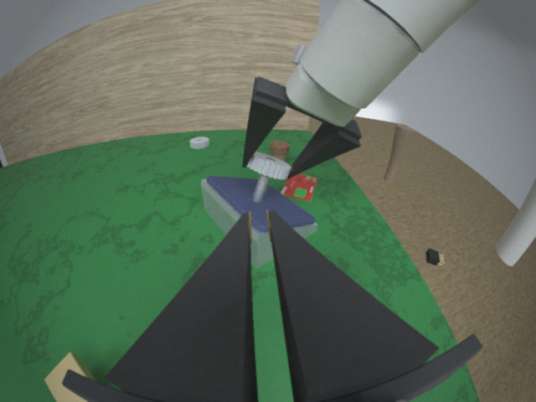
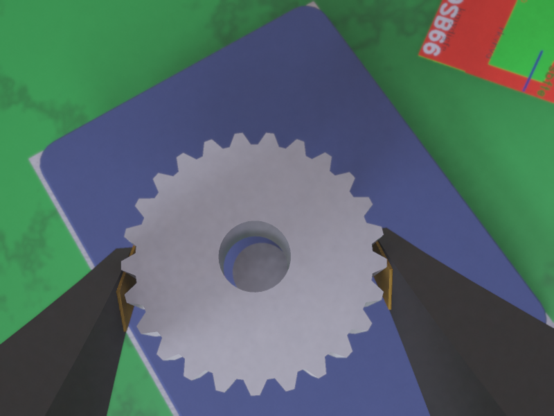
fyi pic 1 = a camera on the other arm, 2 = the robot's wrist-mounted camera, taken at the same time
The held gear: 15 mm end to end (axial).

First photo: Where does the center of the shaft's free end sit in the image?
(265, 175)
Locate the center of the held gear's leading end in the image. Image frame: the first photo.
(266, 170)
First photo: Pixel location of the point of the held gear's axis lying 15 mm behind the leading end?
(270, 159)
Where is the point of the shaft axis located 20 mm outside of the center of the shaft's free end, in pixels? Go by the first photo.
(271, 160)
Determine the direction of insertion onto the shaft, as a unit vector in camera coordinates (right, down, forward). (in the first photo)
[-0.34, 0.88, 0.35]
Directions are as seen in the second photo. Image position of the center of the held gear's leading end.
(255, 267)
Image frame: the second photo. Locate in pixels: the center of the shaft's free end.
(261, 271)
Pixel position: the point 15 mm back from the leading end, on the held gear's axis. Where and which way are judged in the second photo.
(254, 256)
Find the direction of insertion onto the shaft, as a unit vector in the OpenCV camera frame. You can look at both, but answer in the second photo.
[-0.03, 0.25, 0.97]
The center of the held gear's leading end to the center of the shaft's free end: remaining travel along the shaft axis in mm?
7 mm
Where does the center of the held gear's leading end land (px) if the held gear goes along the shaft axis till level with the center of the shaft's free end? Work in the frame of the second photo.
(255, 271)
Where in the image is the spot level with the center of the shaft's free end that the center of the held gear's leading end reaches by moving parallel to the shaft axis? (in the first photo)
(264, 175)
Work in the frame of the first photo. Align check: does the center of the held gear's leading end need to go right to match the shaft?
yes
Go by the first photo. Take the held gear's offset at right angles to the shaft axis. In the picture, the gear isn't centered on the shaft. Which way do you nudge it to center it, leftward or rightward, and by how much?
Rightward, 1 mm
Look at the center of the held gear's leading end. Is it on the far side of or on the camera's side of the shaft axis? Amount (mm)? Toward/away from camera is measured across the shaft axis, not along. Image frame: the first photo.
0 mm
